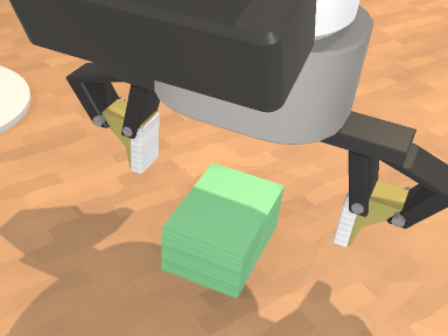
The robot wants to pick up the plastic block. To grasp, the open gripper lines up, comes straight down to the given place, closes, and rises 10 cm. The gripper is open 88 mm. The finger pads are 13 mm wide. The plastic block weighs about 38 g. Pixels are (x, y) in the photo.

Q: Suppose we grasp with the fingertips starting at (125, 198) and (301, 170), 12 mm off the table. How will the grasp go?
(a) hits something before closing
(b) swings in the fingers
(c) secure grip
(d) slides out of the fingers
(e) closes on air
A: d
